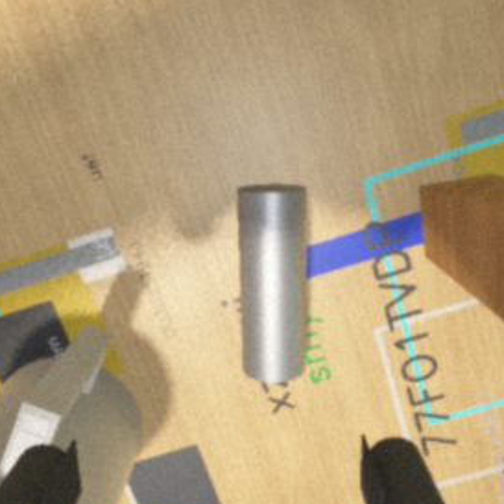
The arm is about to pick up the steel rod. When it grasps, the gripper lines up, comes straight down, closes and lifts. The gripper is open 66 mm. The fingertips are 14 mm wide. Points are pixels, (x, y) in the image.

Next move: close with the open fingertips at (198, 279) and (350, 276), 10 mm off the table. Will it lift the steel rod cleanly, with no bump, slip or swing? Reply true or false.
true
